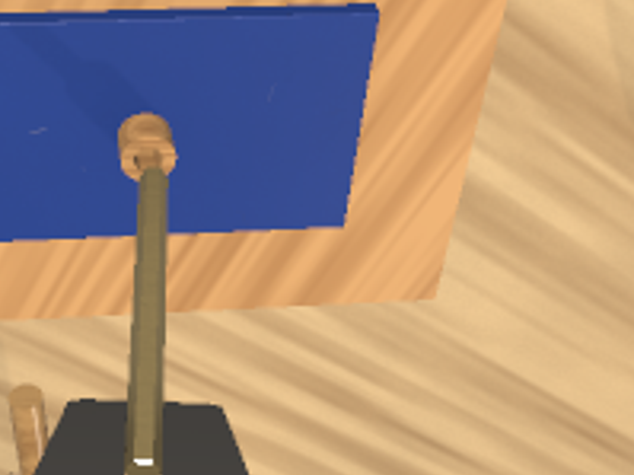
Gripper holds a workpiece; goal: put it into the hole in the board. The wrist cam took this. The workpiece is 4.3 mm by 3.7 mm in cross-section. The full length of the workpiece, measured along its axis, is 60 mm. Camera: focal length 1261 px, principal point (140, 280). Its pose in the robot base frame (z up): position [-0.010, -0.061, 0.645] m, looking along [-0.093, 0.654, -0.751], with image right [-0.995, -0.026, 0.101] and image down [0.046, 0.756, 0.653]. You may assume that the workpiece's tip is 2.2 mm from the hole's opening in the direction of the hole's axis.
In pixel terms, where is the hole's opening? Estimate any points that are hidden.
(148, 159)
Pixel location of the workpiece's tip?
(153, 177)
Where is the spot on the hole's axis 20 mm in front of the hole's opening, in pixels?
(163, 244)
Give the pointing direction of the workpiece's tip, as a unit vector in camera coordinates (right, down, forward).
[0.03, -0.61, 0.79]
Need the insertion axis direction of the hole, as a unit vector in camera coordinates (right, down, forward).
[-0.10, -0.65, 0.75]
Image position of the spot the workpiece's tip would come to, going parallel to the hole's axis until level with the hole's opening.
(152, 168)
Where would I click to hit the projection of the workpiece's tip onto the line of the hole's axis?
(150, 168)
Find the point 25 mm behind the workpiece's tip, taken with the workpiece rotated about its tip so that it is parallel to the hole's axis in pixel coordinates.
(174, 287)
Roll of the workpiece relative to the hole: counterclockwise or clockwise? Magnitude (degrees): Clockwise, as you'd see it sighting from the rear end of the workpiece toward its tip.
Unclear from this view: probably between 28° clockwise and 4° counterclockwise. A closer look or another angle would help.
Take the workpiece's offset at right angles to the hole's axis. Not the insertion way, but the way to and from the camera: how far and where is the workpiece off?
1.7 mm too far from the camera
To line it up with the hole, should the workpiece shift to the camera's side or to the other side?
the camera's side
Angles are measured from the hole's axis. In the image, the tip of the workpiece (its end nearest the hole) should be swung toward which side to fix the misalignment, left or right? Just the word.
left
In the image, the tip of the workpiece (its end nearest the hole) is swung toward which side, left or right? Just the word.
right
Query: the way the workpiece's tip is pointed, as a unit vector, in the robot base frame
[-0.13, 0.05, -0.99]
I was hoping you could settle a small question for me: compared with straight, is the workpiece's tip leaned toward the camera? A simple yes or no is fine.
No
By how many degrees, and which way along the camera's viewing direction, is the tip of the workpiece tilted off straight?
4° away from the camera
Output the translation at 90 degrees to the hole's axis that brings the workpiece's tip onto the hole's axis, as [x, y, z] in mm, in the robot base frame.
[0.6, -1.7, 0.0]
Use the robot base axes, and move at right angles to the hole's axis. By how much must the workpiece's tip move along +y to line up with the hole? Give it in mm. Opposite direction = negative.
-1.7
